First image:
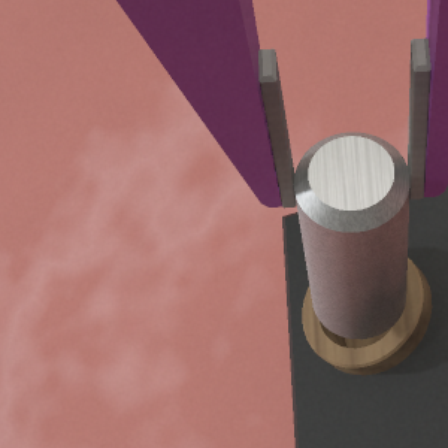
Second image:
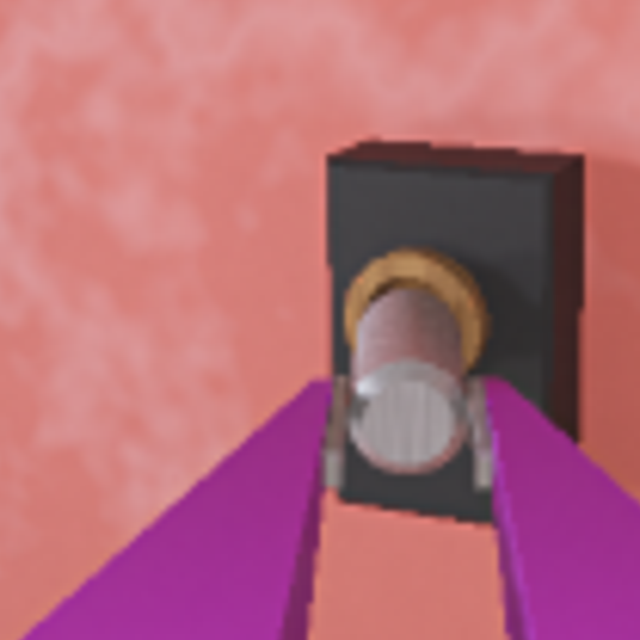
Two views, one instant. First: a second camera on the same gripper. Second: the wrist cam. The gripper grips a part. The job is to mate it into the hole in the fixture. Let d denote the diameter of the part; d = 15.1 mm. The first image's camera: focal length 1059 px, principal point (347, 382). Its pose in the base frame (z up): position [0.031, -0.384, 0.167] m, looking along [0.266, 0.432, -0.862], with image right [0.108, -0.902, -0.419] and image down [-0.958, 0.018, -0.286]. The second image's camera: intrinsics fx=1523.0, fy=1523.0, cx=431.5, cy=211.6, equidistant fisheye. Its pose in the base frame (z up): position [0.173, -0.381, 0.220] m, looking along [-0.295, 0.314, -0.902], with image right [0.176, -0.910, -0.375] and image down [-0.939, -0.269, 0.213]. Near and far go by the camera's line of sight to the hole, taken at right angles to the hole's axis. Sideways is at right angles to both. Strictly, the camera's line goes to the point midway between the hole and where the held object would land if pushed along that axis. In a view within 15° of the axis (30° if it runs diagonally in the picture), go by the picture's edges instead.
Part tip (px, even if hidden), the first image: (359, 301)
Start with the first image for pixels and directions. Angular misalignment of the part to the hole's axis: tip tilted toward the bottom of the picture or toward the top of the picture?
Down
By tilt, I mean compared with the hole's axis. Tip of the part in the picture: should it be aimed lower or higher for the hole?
higher
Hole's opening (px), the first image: (360, 303)
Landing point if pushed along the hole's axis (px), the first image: (365, 306)
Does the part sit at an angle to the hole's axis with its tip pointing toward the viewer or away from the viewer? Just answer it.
Away
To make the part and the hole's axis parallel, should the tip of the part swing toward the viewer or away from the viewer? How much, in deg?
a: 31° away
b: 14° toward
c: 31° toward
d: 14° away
b
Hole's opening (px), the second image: (410, 326)
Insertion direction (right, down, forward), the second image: [0.37, -0.21, 0.90]
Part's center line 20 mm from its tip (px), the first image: (355, 241)
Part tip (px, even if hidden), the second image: (409, 335)
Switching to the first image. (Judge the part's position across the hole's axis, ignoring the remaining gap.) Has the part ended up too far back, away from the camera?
No
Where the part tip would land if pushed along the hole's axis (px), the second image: (415, 331)
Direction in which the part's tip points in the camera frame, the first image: [0.04, 0.36, 0.93]
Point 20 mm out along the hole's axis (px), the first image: (304, 256)
